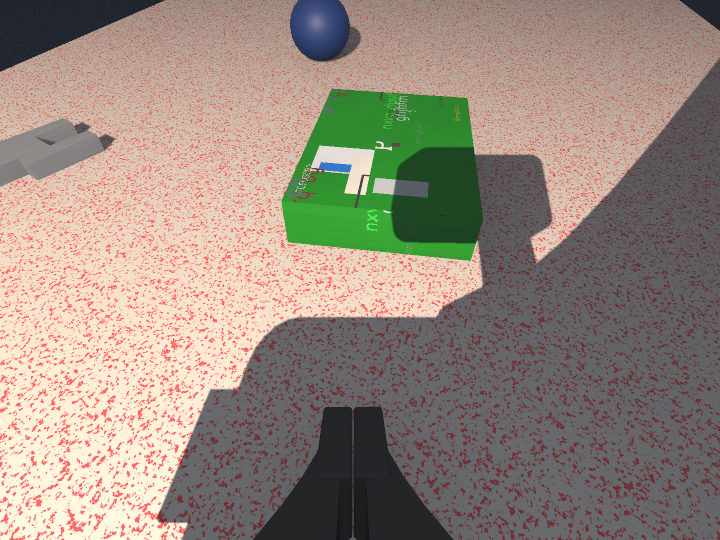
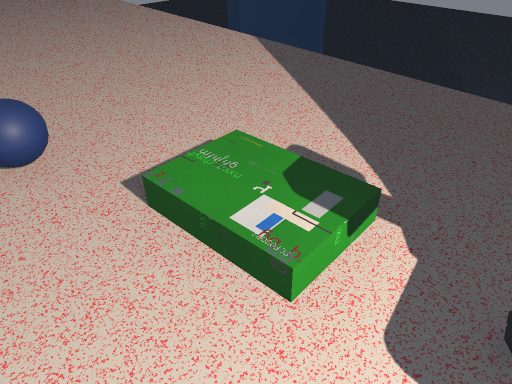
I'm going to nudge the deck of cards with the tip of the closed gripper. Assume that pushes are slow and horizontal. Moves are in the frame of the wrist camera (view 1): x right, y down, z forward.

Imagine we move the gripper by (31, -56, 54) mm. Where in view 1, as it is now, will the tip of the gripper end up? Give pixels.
(437, 224)

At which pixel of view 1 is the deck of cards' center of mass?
(389, 160)

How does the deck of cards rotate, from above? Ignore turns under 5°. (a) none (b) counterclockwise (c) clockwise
b
